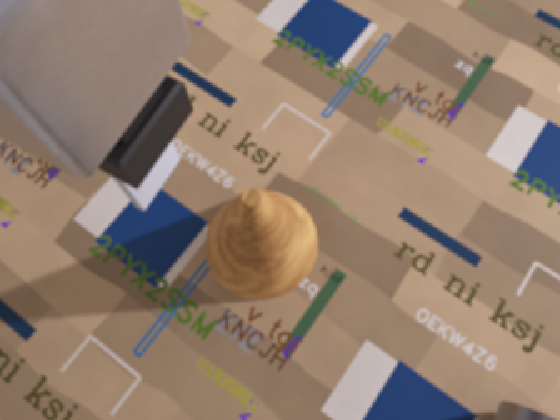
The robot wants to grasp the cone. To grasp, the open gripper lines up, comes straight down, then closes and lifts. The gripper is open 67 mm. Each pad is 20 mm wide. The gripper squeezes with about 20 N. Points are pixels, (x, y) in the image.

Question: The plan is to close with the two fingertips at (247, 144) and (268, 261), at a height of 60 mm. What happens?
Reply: It's held firmly, and lifts cleanly.
